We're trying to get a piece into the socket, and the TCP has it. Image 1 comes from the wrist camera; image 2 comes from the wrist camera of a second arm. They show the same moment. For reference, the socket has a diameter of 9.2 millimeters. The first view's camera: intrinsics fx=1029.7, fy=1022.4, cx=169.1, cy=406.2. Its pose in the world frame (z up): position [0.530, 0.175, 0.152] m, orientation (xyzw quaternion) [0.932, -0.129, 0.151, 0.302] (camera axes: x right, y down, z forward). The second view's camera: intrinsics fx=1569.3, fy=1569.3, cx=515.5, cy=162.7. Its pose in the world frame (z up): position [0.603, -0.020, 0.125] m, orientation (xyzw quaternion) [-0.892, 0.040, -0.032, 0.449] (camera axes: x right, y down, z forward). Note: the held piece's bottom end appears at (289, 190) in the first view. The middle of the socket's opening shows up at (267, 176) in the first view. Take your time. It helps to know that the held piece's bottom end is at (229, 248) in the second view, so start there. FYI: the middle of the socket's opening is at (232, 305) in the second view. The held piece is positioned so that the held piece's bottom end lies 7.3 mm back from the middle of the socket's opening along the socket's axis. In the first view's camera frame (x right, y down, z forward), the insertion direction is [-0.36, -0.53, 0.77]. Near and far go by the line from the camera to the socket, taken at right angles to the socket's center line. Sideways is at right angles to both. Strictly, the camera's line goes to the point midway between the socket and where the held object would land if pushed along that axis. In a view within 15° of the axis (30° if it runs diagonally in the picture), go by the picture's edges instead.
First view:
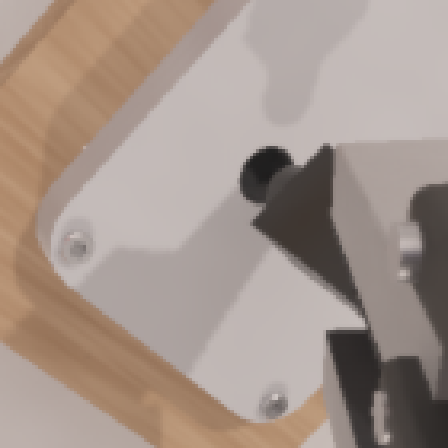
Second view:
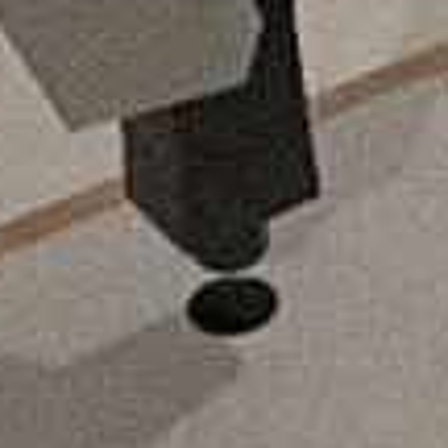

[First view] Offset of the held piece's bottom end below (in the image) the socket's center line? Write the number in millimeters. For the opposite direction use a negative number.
0
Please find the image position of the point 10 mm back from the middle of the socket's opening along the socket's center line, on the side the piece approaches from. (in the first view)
(296, 199)
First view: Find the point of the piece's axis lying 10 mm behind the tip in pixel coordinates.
(321, 215)
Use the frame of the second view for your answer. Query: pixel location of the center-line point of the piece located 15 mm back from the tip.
(216, 128)
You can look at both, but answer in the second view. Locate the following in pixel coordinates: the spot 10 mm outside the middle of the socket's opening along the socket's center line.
(224, 230)
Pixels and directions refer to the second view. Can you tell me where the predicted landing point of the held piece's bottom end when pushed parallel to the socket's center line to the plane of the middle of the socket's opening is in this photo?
(235, 302)
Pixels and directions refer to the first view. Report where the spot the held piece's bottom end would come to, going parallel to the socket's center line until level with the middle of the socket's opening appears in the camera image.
(268, 173)
